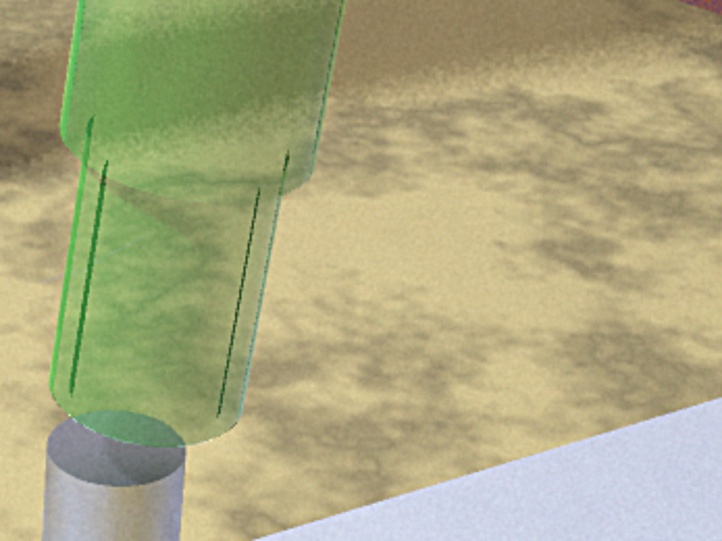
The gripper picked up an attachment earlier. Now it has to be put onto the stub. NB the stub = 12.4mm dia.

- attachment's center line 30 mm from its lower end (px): (197, 83)
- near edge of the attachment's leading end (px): (142, 447)
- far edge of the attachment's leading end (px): (148, 345)
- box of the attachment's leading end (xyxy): [48, 343, 242, 449]
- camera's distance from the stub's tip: 23.2 cm
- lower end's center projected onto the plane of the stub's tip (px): (141, 457)
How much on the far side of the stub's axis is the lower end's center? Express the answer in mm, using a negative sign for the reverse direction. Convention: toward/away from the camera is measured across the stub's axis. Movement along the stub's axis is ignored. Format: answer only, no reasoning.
-1.3
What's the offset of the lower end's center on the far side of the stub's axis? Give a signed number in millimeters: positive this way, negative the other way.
-1.3
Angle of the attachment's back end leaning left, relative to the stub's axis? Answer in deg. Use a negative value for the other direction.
-5
